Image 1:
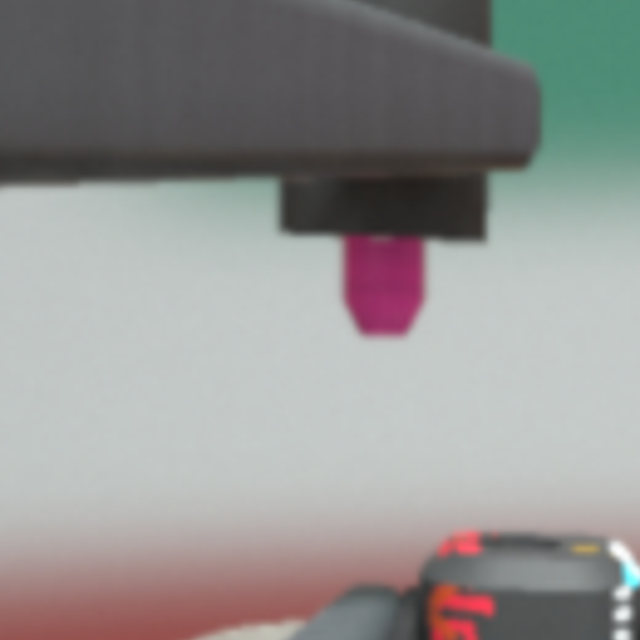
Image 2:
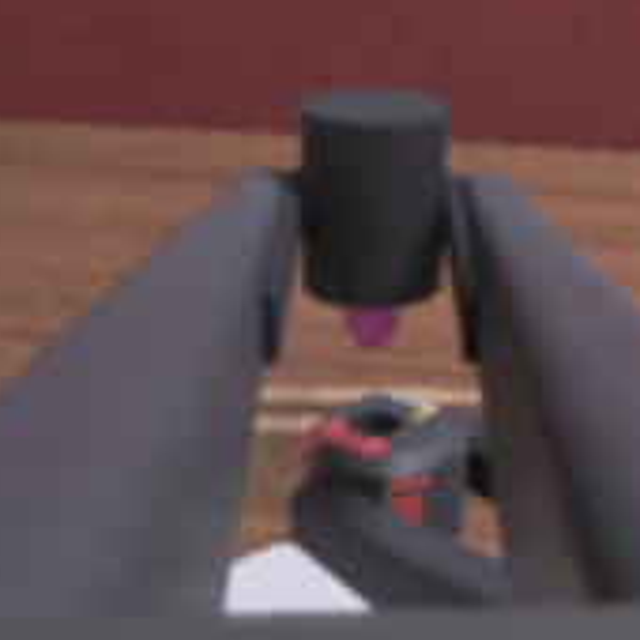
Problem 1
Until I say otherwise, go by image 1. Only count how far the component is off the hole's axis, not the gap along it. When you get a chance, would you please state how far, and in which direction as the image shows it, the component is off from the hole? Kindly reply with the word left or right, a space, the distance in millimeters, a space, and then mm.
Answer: left 12 mm
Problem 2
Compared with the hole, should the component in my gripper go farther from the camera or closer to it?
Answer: It should go farther from the camera.
